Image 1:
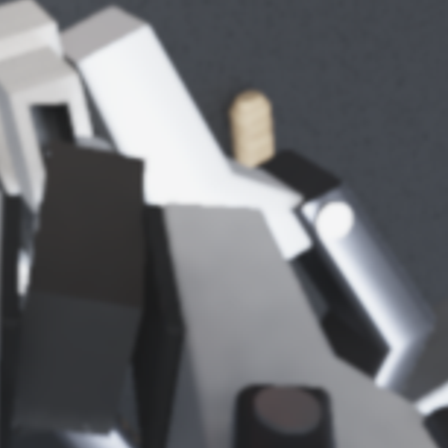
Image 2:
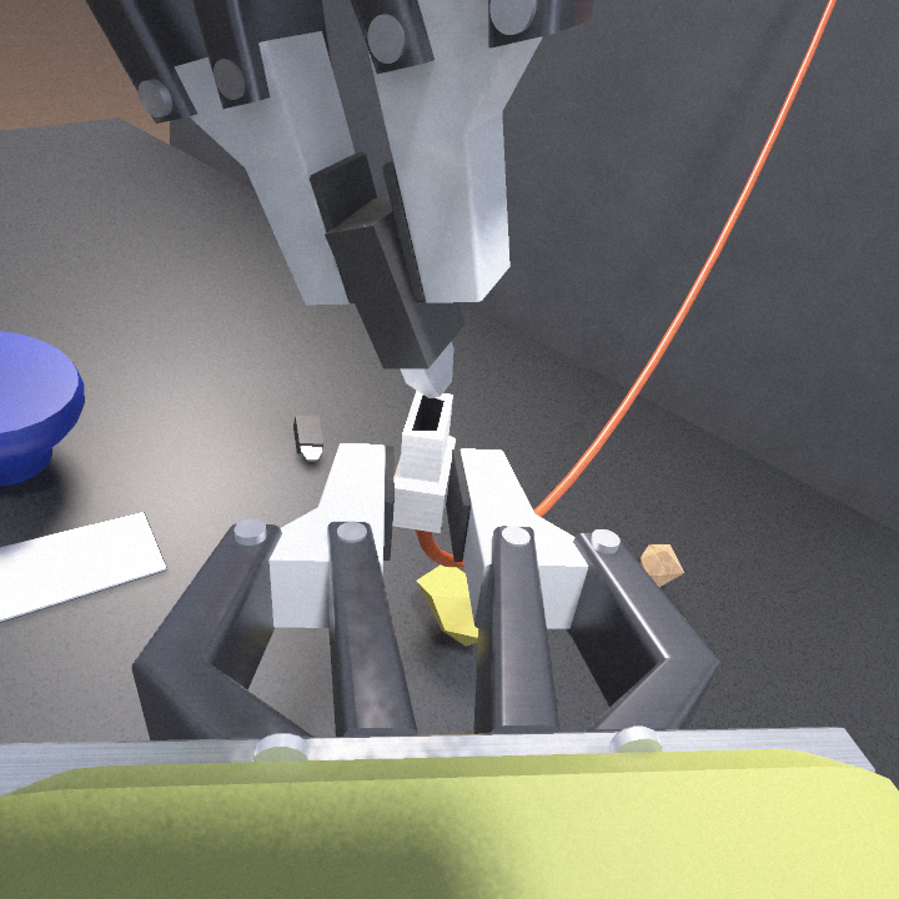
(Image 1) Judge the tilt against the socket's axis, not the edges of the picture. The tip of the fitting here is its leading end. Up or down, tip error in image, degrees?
Up 7°

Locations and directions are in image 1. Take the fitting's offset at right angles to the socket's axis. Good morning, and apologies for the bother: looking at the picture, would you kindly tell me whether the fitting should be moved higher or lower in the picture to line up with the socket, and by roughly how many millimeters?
Lower, by 0.8 mm

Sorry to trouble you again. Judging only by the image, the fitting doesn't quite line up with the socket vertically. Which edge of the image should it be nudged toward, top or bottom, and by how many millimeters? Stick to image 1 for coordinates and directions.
Bottom, 0.8 mm

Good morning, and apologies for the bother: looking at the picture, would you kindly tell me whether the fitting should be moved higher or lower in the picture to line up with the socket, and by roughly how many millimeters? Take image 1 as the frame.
Lower, by 0.8 mm

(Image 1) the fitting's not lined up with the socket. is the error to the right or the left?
to the right

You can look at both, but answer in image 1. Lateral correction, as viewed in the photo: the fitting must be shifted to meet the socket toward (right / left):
Left

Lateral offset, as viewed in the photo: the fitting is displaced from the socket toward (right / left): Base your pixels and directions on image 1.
Right

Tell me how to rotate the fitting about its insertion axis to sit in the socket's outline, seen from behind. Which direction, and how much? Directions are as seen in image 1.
Counterclockwise, 21 degrees

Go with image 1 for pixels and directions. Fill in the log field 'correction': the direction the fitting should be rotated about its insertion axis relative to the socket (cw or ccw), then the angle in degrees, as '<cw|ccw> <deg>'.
ccw 21

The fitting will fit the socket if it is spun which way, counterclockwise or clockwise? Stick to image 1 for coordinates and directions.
counterclockwise

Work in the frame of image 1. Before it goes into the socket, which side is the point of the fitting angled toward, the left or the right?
It's angled toward the right.
